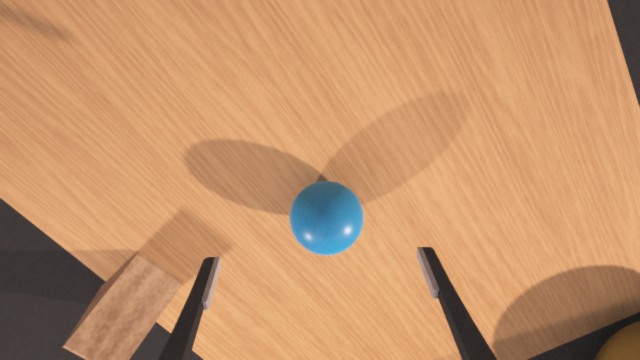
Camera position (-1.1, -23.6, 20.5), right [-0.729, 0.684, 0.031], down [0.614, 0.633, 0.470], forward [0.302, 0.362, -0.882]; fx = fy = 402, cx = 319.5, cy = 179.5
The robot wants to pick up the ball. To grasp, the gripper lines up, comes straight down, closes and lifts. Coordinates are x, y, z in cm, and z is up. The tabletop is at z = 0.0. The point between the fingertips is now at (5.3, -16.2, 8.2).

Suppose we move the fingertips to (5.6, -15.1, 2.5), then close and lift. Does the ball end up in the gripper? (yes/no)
no

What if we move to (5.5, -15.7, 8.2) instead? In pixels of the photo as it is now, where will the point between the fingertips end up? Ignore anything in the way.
(325, 264)

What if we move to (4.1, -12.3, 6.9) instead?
(399, 271)

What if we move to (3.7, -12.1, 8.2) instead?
(418, 291)

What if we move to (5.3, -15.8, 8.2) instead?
(327, 262)
